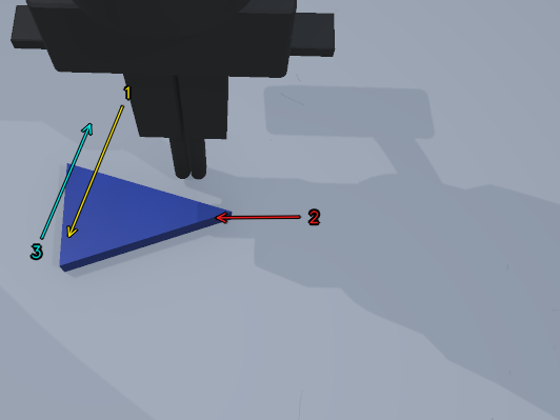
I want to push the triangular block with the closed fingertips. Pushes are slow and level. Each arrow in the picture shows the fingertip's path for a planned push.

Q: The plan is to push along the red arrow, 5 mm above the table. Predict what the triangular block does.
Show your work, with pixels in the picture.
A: The push goes from (299, 216) to (217, 217).
In the picture, it goes mostly left.
The center of mass is at (121, 216).
The push's line passes through the center of mass.
Pushing left, through the center of mass, slides it with almost no turn.
Answer: It slides along with almost no turn.
